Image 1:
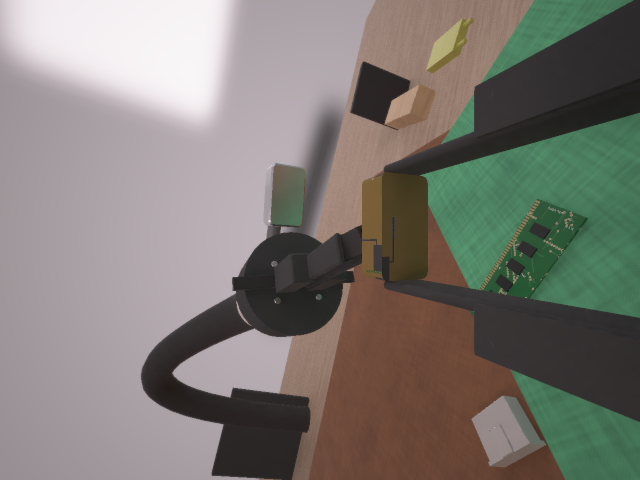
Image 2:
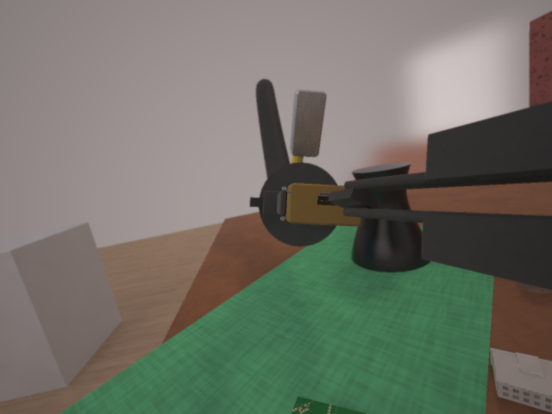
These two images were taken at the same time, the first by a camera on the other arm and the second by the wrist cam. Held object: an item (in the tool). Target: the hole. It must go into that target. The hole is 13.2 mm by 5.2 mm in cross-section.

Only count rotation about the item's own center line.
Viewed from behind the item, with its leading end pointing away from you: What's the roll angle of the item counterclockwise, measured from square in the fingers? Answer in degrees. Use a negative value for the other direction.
-20
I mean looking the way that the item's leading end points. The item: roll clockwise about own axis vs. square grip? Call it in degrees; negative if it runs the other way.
20
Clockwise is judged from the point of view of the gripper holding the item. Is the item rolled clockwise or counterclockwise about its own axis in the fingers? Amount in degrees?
20 degrees clockwise
